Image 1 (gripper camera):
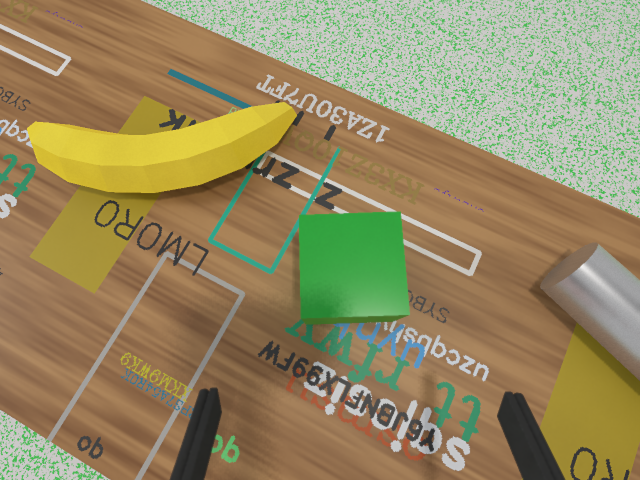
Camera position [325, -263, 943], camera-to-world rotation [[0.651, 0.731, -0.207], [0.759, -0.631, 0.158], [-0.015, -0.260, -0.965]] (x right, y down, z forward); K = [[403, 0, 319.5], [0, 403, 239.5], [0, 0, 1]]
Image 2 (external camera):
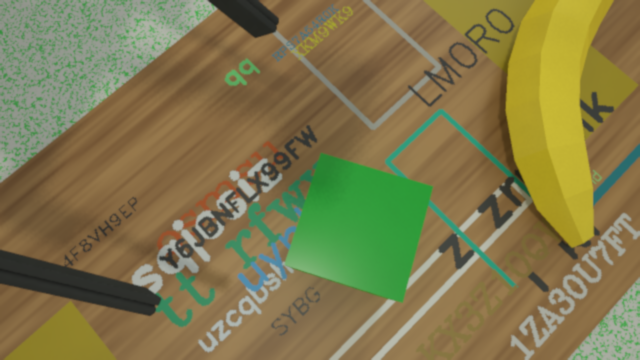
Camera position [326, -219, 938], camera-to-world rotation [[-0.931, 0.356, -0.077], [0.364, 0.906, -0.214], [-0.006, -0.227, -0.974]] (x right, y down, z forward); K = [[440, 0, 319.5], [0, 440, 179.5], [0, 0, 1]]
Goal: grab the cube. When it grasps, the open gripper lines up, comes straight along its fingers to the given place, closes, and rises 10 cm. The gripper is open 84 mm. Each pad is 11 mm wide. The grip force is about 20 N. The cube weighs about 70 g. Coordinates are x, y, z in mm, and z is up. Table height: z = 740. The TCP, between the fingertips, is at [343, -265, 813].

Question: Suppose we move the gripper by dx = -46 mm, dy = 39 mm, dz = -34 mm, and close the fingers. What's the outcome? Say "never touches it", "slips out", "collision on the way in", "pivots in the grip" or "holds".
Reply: holds

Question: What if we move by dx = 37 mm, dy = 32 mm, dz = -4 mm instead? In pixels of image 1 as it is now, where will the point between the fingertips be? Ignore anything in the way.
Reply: [519, 424]

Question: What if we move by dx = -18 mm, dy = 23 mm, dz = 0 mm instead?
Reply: [375, 303]

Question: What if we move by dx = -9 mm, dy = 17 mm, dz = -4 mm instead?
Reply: [377, 340]

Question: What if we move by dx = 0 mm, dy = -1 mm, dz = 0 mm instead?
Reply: [356, 403]

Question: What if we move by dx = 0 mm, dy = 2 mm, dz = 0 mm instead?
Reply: [364, 396]
